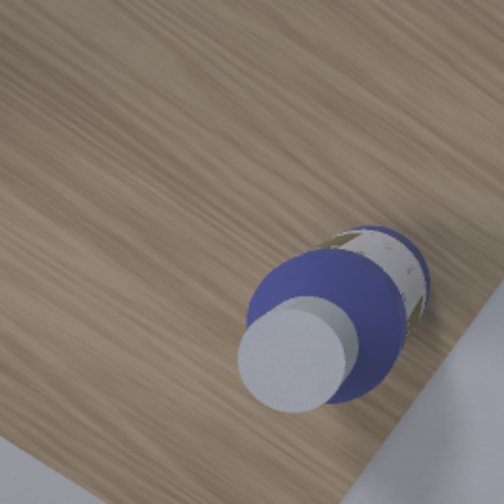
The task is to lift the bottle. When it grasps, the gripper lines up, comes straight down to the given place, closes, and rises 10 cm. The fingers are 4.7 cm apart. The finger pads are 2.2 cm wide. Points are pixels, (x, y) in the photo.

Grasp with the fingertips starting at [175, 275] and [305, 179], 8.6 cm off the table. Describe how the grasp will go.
The fingers miss it, and close on air.
